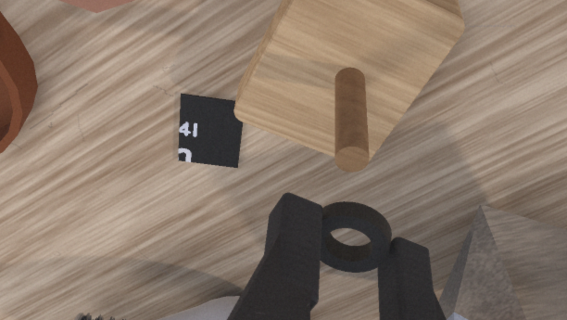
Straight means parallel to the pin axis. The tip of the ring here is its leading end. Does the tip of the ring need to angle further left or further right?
Further left
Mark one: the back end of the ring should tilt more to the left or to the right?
right
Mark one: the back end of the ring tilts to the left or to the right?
left
